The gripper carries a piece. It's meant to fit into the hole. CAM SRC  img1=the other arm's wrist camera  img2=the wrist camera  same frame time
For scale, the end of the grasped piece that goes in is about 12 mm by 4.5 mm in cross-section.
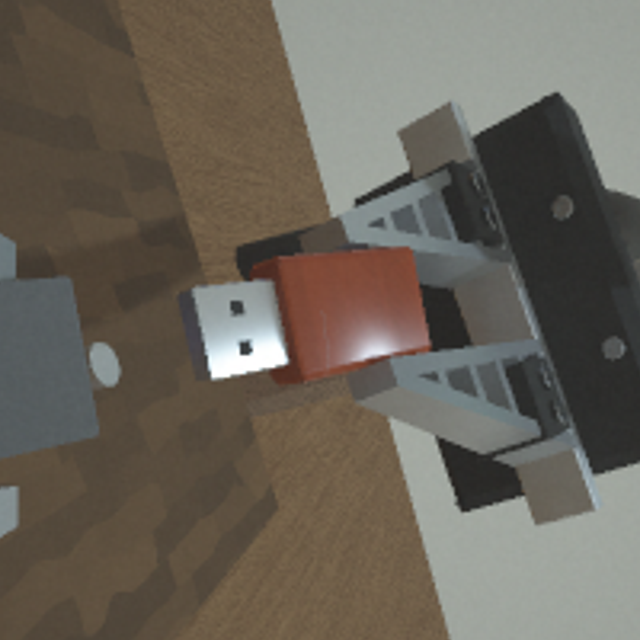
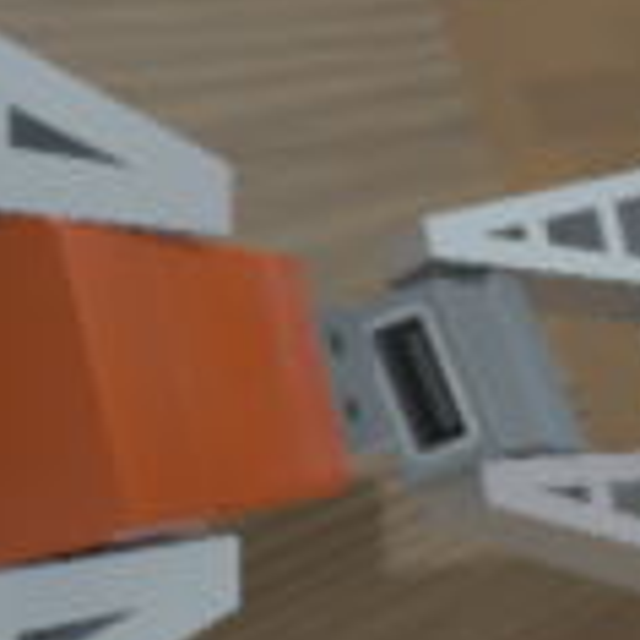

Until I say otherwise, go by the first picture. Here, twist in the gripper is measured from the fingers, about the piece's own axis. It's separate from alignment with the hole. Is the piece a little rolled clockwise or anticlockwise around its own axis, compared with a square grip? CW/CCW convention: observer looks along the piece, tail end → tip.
anticlockwise
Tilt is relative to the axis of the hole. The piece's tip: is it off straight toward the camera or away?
Toward, by 2°.
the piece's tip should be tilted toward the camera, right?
no
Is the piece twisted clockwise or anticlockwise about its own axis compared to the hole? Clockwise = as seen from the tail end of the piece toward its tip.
clockwise
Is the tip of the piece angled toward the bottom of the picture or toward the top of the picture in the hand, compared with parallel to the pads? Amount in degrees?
0°
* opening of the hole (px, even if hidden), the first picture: (73, 354)
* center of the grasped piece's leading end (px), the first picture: (193, 336)
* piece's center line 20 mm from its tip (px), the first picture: (321, 316)
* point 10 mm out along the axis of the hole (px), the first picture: (160, 341)
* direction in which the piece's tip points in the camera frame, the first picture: [-0.70, 0.20, -0.69]
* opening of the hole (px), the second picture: (419, 383)
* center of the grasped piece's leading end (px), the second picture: (351, 382)
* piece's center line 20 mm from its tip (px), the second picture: (201, 385)
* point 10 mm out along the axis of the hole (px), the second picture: (373, 383)
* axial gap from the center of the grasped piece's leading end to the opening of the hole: 14.2 mm
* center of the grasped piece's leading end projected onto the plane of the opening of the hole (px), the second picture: (419, 383)
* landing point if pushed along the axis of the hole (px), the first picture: (73, 355)
